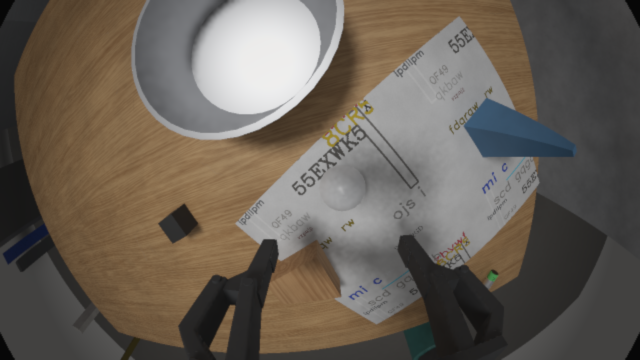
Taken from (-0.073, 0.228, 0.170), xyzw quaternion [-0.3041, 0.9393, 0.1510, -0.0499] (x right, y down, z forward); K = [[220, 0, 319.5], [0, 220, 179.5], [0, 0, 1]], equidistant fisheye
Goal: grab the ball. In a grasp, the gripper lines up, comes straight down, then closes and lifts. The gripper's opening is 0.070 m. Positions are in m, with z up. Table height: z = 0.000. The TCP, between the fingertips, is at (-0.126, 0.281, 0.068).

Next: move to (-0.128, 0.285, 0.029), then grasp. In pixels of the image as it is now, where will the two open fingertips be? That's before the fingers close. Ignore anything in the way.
(286, 221) and (380, 219)

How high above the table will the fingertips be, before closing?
0.029 m

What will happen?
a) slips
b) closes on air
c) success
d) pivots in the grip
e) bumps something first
b
